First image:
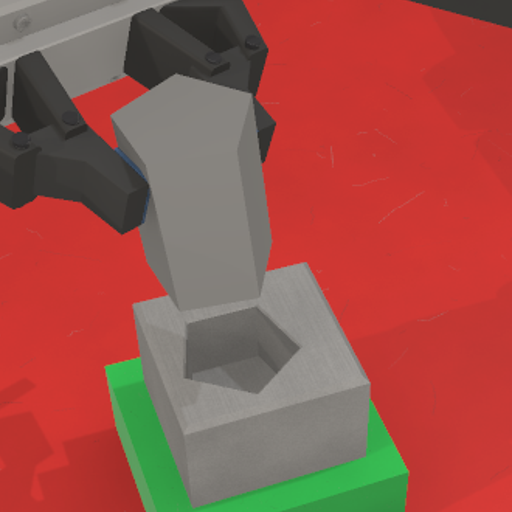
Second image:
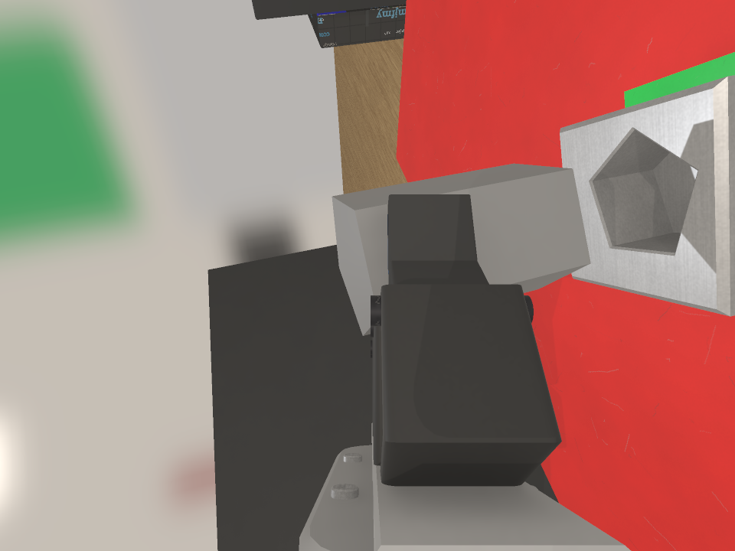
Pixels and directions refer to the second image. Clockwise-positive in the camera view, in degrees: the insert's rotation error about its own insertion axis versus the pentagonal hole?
-26°
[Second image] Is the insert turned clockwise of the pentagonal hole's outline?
No.
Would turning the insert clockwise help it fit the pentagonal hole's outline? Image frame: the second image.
Yes.
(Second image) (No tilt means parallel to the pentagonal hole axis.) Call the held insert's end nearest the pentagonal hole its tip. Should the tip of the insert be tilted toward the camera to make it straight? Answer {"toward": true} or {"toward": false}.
{"toward": true}
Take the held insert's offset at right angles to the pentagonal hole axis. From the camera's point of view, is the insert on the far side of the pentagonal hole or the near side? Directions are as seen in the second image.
The near side
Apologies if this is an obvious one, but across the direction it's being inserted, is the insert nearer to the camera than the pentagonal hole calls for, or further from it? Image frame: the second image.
nearer
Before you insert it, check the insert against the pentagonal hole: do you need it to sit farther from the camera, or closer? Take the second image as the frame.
Farther
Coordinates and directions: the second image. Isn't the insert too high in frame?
No
